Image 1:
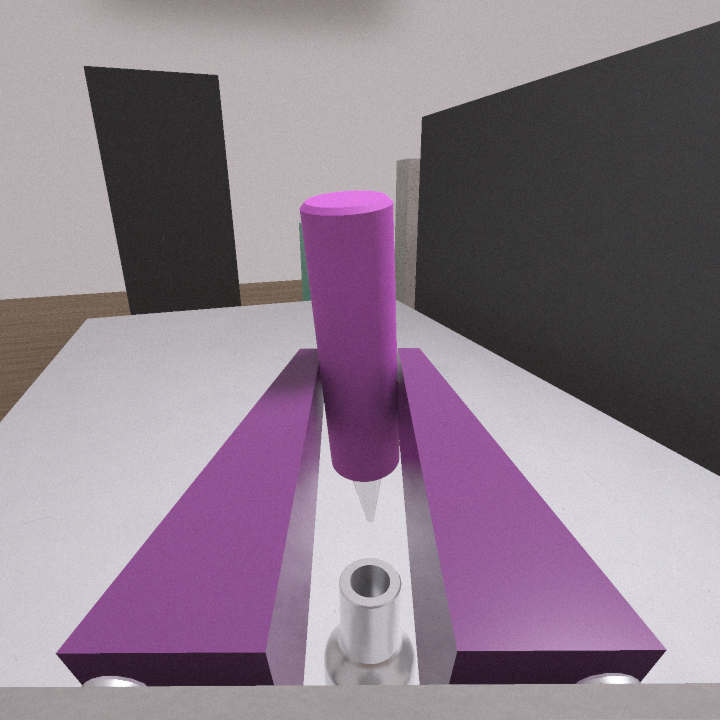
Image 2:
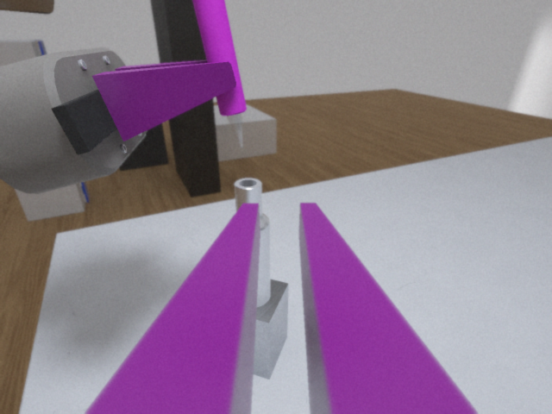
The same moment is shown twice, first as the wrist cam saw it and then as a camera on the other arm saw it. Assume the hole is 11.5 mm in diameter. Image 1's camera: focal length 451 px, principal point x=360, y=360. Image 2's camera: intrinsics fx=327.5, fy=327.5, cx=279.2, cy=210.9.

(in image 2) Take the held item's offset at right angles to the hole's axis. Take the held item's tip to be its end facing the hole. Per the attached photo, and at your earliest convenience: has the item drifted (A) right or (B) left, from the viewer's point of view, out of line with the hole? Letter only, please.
B
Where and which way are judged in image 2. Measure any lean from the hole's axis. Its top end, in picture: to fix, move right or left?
right
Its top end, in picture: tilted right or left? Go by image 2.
left
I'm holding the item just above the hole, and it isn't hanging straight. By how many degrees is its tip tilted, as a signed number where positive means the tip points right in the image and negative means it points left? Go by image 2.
10°
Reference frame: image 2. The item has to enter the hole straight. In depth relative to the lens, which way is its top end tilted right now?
Away from the lens
